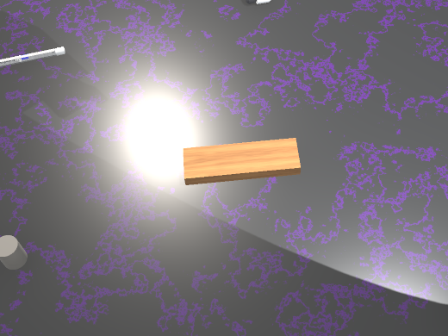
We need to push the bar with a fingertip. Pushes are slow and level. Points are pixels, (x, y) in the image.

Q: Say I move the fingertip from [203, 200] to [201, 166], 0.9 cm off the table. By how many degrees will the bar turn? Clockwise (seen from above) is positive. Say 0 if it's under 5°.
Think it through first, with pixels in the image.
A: In the image, it goes mostly up.
The center of mass is at [241, 161].
The push's line passes left of the center of mass.
Pushing up, left of the center of mass, turns it clockwise.
Answer: 18
